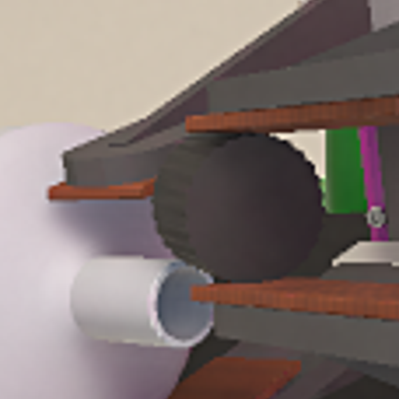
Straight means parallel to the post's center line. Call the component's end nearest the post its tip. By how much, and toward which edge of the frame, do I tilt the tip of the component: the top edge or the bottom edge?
7° toward the bottom edge

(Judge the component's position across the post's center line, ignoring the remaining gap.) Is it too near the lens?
No

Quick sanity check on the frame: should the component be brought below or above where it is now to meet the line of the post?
Below

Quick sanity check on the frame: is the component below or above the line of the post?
Above

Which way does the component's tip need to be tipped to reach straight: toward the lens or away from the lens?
Toward the lens, by 18°.

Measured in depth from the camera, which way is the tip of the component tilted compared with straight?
Away from the camera
